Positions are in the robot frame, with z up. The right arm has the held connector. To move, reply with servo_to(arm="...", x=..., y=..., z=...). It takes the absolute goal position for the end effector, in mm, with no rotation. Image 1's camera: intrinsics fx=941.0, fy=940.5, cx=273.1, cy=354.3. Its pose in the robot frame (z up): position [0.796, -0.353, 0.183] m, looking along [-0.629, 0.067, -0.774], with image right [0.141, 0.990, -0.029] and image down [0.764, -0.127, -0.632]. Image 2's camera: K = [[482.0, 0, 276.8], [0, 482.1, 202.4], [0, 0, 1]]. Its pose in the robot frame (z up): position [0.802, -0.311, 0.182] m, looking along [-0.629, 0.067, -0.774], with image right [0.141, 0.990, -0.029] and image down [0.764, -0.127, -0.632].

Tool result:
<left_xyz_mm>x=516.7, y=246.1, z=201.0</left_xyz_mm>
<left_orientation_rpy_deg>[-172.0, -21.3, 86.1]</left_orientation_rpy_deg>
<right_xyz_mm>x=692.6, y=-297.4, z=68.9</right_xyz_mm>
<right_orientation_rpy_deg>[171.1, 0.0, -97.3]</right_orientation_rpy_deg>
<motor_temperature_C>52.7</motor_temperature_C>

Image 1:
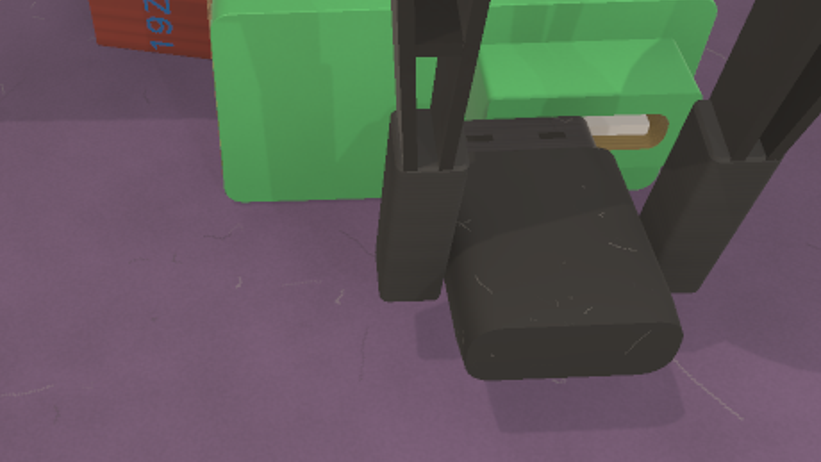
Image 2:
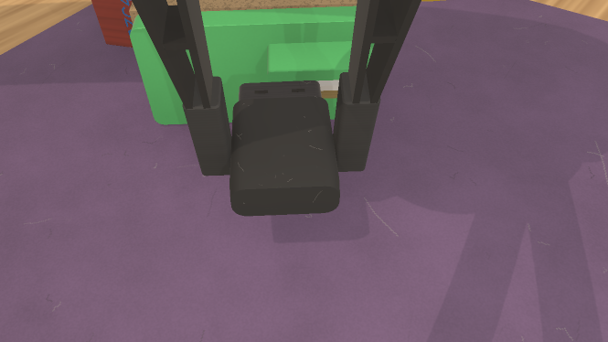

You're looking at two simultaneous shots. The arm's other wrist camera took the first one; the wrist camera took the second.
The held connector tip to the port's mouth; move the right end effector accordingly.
servo_to(arm="right", x=693.8, y=-282.5, z=67.9)
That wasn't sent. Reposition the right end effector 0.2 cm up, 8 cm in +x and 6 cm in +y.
servo_to(arm="right", x=772.6, y=-237.4, z=70.9)
